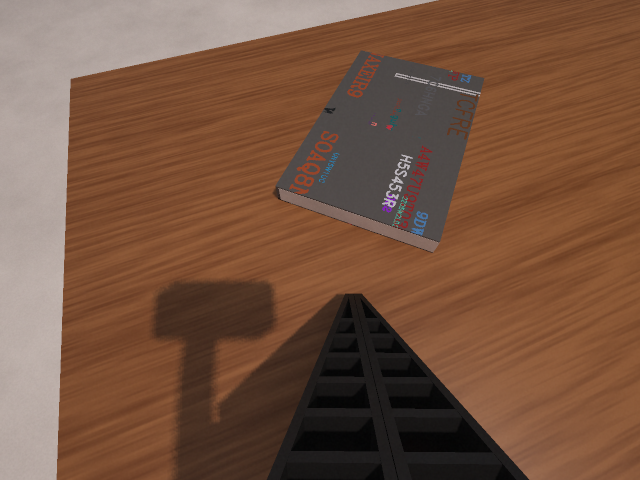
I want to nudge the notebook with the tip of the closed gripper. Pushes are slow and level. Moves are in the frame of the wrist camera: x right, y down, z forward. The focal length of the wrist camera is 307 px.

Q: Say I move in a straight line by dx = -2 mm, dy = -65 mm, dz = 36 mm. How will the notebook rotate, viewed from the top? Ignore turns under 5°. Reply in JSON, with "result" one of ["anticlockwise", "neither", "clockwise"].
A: {"result": "clockwise"}

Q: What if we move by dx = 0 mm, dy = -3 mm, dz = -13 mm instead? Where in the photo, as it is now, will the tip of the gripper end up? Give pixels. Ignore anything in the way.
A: (356, 307)
